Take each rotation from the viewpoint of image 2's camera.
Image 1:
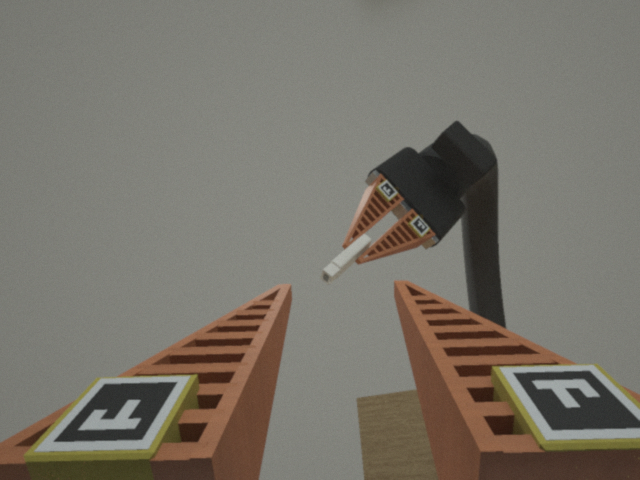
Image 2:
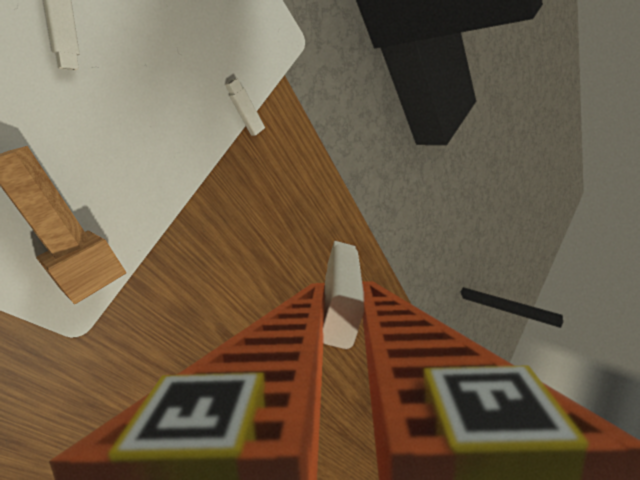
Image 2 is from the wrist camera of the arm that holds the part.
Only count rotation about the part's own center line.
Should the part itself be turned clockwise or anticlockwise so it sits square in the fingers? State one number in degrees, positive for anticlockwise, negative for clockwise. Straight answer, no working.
+17.6

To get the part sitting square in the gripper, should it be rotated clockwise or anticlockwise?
anticlockwise
